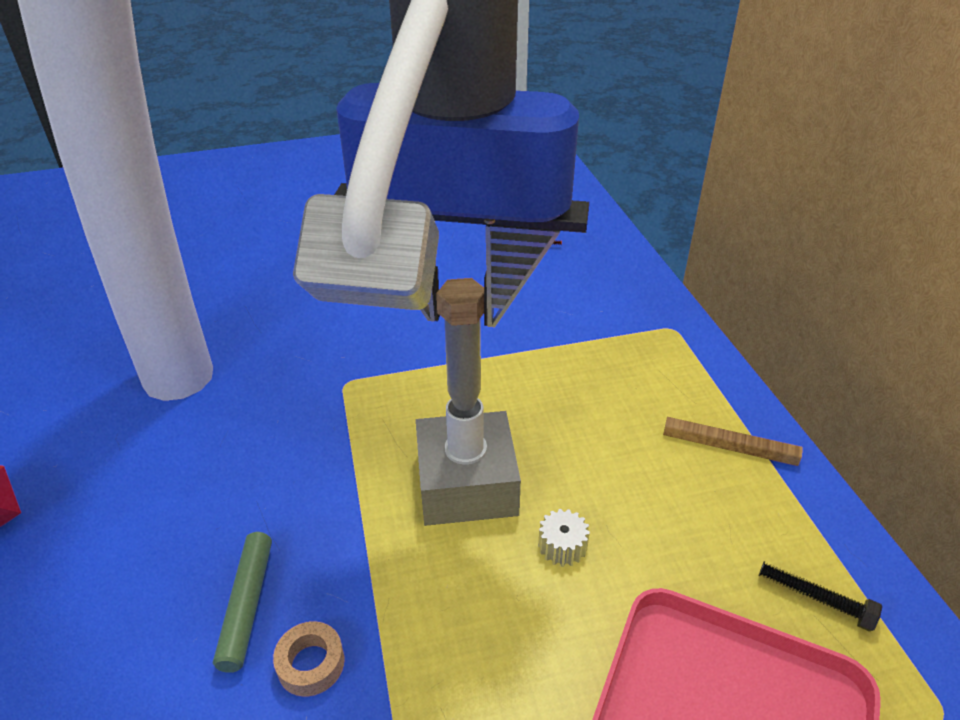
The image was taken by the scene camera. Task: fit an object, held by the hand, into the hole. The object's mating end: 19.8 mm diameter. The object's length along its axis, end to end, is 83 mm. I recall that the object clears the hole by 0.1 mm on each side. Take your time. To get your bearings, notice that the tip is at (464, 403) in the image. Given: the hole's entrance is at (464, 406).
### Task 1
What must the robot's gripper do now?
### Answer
It's lined up and straight, so slide it straight in.
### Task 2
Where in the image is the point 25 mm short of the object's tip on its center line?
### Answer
(463, 372)
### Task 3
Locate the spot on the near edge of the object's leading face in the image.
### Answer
(464, 410)
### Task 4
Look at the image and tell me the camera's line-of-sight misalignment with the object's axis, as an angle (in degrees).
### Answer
46°
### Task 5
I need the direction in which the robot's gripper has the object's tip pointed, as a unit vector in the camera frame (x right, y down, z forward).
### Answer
[0.01, 0.75, 0.66]
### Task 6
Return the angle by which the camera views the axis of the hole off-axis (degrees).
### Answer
46°
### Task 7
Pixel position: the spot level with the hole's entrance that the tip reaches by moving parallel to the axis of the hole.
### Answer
(464, 406)
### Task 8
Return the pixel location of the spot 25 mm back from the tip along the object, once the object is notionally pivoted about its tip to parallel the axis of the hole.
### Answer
(463, 372)
